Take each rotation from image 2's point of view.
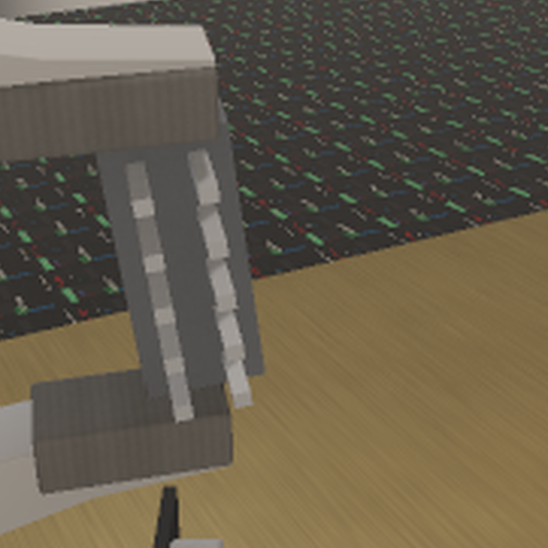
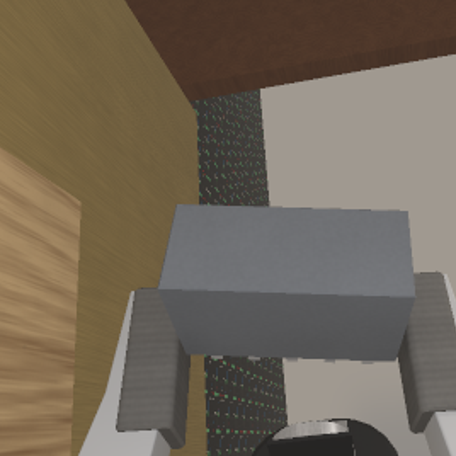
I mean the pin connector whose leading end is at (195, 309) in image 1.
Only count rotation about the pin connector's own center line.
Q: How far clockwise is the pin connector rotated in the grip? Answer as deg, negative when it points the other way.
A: 5.7
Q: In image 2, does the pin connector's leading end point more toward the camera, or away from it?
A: away
